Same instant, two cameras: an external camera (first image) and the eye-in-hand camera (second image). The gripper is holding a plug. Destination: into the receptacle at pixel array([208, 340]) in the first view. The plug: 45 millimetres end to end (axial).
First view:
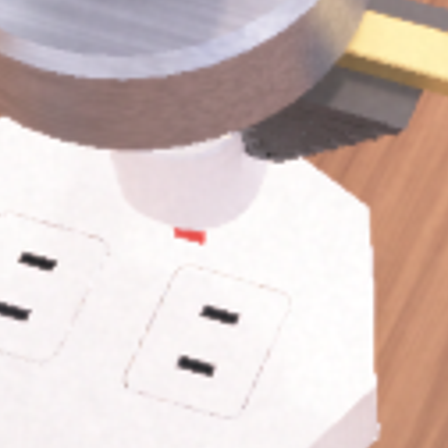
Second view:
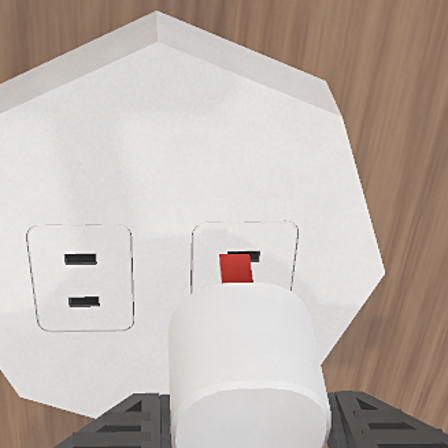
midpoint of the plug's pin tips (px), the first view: [203, 212]
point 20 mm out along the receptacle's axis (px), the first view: [200, 287]
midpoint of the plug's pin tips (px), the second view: [232, 279]
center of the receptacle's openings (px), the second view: [241, 278]
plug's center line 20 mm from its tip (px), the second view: [239, 342]
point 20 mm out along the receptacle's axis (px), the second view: [249, 325]
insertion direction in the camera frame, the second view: [0.02, -0.67, 0.75]
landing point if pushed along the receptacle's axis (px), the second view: [224, 226]
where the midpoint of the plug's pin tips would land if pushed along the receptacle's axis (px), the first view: [212, 275]

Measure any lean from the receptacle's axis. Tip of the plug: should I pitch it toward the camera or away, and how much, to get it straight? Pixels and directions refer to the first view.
Toward, 4.2°

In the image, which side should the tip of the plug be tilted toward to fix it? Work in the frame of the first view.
Left

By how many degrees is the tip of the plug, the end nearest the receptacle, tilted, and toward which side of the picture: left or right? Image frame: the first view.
2.5° to the right

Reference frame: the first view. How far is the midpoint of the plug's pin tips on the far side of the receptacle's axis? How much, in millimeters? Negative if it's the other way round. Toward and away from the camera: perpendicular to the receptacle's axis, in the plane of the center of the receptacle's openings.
15.4

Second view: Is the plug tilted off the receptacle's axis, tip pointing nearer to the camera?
yes

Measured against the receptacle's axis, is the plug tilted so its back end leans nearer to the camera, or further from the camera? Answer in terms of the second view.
further
